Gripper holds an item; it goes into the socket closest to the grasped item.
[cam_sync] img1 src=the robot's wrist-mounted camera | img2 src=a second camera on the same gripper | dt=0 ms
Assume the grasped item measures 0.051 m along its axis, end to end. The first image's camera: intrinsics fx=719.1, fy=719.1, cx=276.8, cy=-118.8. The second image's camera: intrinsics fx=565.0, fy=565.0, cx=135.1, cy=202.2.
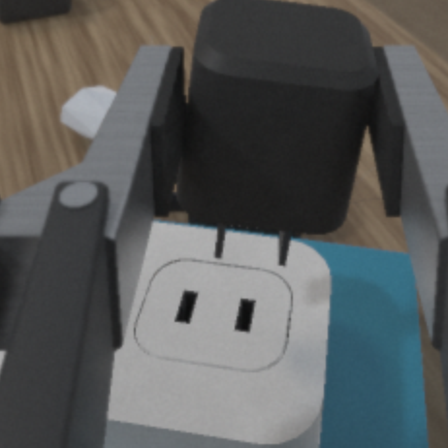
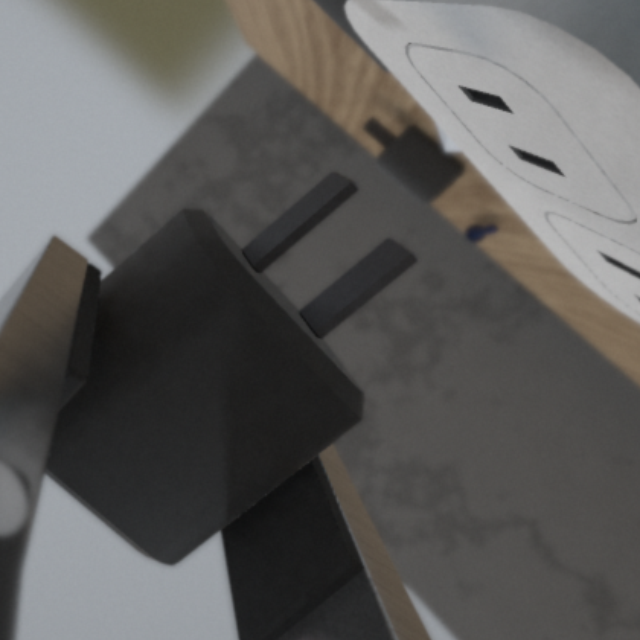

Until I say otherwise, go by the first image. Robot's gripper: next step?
Tilt the item's back end 5 deg to the left and 3 deg further from the camera, pivoting on its leading end. Turn it 7 deg clockwise, as seen from its back end. Move the item 6.7 mm to the left and 4.0 mm further from the camera. Then slide it straight in.
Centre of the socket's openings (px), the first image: (215, 310)
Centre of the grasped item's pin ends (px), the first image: (250, 250)
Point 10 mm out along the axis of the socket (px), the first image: (217, 273)
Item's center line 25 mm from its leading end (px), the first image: (267, 149)
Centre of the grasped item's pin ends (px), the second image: (376, 213)
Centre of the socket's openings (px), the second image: (510, 130)
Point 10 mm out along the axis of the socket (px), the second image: (451, 185)
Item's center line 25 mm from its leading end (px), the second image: (230, 335)
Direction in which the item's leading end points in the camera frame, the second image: [0.73, -0.67, -0.14]
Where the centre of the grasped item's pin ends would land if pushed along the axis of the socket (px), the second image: (496, 98)
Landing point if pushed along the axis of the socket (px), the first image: (246, 327)
